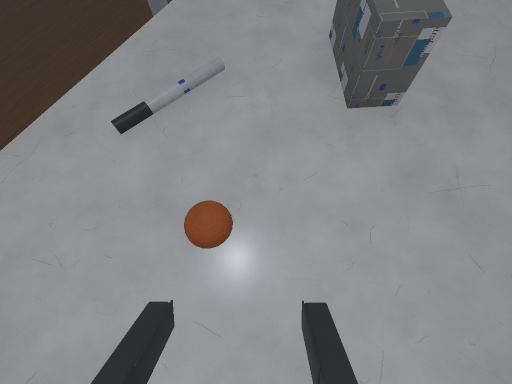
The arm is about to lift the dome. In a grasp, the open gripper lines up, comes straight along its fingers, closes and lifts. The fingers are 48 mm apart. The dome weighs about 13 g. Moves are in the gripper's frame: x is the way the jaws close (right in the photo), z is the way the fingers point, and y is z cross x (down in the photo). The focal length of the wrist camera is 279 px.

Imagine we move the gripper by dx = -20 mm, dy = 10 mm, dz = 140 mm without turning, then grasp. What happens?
A finger hits the dome on the way in.

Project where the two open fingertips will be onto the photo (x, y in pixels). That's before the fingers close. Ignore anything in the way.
(202, 226) and (257, 226)

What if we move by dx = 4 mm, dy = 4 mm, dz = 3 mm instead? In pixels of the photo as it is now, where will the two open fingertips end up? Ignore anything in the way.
(187, 318) and (311, 318)

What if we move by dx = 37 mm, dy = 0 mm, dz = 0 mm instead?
(270, 313) and (401, 314)

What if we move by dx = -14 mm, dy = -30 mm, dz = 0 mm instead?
(129, 236) and (262, 235)

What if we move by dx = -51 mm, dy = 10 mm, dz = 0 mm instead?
(44, 336) and (167, 337)

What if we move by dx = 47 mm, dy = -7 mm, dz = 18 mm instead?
(293, 273) and (406, 273)

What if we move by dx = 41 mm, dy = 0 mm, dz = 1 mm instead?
(281, 311) and (411, 312)

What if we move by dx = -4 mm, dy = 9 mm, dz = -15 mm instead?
(147, 366) and (293, 367)
